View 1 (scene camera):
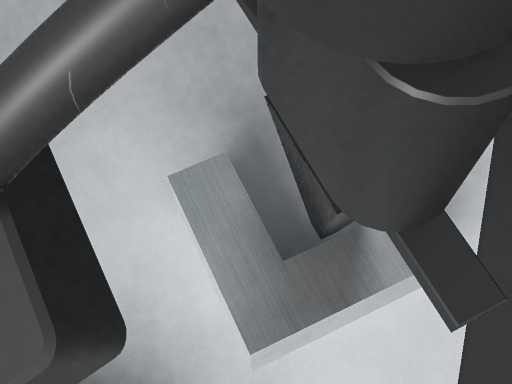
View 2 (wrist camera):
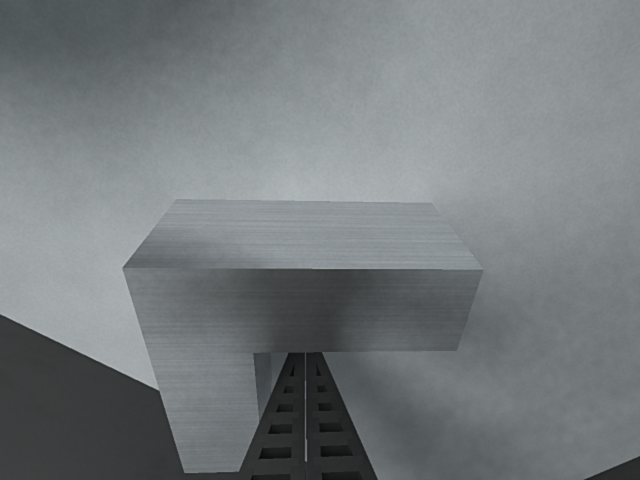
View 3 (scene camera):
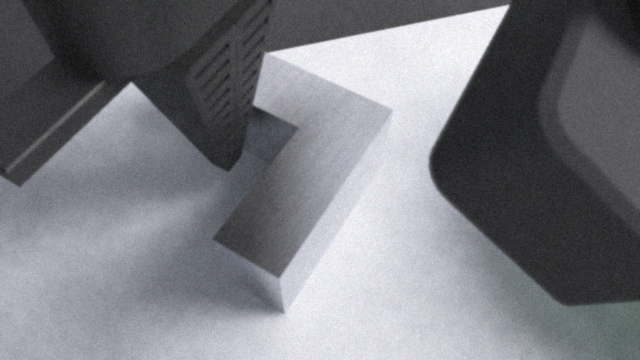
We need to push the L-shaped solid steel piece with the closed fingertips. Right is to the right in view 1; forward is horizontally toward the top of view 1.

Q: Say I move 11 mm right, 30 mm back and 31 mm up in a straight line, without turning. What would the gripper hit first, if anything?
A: The L-shaped solid steel piece
